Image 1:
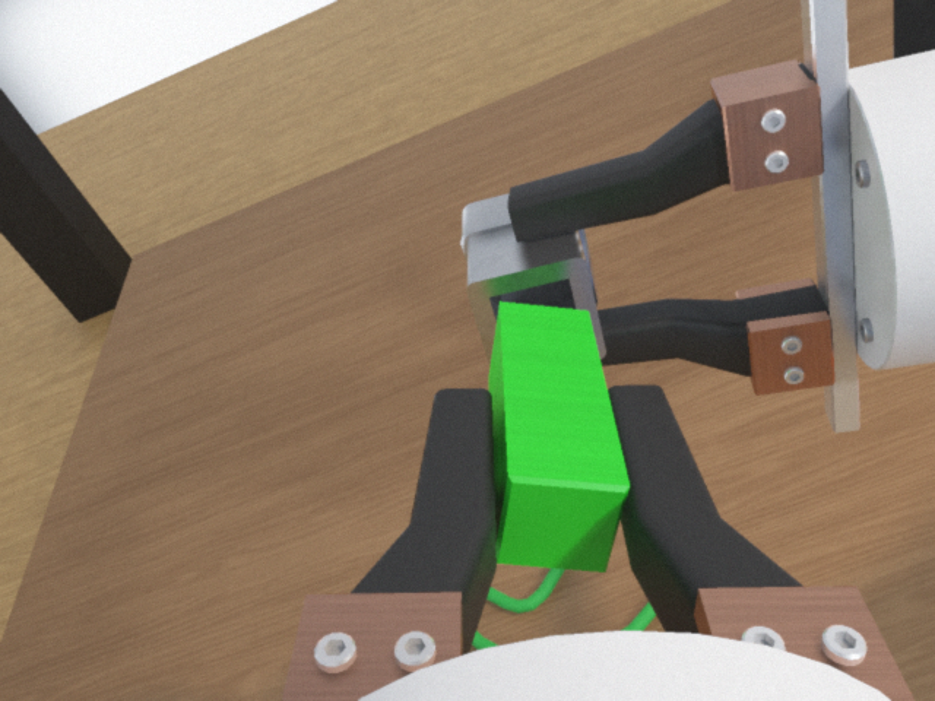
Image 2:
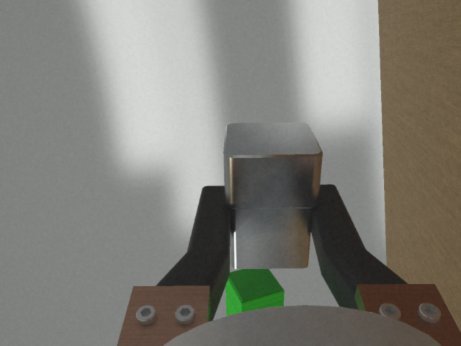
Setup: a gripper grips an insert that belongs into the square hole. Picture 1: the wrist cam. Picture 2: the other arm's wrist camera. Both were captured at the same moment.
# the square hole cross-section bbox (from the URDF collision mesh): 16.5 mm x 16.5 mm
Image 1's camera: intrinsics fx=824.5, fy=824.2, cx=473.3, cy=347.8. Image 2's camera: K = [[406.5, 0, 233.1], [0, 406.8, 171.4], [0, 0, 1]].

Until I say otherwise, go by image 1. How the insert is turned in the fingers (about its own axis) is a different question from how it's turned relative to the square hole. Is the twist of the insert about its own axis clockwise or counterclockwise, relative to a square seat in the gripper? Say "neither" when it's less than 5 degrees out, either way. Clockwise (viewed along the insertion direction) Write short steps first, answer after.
Across its tip, its midline runs from [497, 338] to [576, 346]
Square in the fingers, that would run from [497, 343] to [577, 341]
So it's rolled about 8° clockwise
=> clockwise
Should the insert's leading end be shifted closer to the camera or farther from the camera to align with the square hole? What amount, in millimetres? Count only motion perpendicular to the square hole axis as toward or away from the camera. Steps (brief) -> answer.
Image 1: tip at [537, 342], square hole at [537, 322]
Image 2: tip at [253, 280], square hole at [267, 245]
Let g be the gap along the axis, d the offset away from image 1's camera, and s the offset to the right in image 1
s ≈ -0.6 mm
In image 1 it looks 3.7 mm out along the axis: 0.5 g + 0.87 d = 3.7
In image 2 it looks 12.7 mm out along the axis: 0.81 g - 0.12 d + 0.58 s = 12.7
Solving: g = 15.4 mm, d = -4.6 mm
=> 4.6 mm farther
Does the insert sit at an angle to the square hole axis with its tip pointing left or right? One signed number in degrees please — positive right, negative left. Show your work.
Tip at [537, 342]
30 mm back along its center line: [548, 441]
If it were straight, that would be at [548, 441]
The difference has a component of 0.0 px left
At about 6.41 px/mm, that's 0.0 / 6.41 = 0.0 mm
Its back end leans asin(0.0 / 30) = 0° that way
=> 0
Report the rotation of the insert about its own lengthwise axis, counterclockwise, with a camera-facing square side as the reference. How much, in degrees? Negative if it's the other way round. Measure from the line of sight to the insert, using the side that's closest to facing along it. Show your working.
Across its tip, its midline runs from [497, 338] to [576, 346]
Square to the camera, that would run from [497, 347] to [577, 337]
So it's rolled about 15° clockwise
=> -15
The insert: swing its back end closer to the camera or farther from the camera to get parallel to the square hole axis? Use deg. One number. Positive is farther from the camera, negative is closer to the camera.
0
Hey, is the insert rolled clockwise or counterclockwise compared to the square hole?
clockwise
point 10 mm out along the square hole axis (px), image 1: [541, 347]
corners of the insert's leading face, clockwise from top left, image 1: [502, 303], [583, 311], [569, 379], [492, 371]
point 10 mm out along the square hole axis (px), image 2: [267, 268]
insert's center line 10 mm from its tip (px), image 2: [253, 301]
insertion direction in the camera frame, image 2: [-0.02, -0.90, -0.44]
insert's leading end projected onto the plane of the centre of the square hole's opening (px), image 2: [254, 245]
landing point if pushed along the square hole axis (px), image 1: [532, 303]
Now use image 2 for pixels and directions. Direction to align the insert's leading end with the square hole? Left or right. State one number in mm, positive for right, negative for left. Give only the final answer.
4.6
